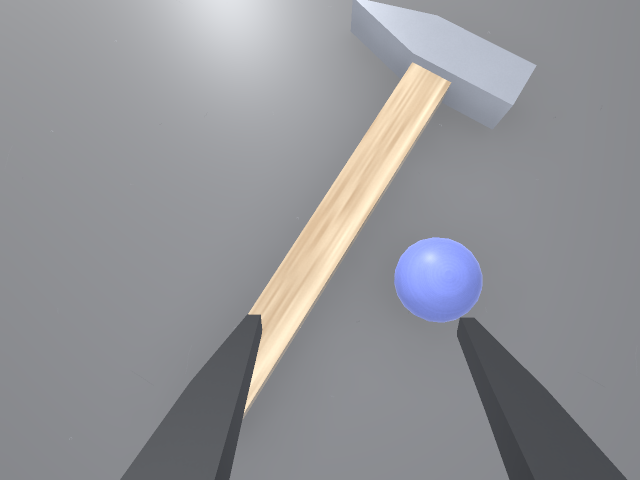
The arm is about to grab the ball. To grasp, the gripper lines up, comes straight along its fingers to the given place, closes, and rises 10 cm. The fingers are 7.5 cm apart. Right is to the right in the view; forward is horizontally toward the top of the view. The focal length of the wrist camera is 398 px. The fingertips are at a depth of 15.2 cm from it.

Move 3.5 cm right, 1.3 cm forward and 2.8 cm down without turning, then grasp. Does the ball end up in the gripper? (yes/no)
yes

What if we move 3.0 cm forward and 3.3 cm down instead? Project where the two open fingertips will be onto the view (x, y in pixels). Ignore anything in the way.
[275, 259] and [432, 260]

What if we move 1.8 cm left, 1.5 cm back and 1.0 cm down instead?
[221, 359] and [408, 362]

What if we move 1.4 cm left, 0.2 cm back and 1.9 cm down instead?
[237, 327] and [412, 330]

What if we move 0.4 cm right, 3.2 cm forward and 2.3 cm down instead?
[281, 249] and [446, 251]

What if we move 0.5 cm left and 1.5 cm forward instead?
[249, 284] and [442, 286]

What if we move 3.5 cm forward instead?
[264, 234] and [452, 236]
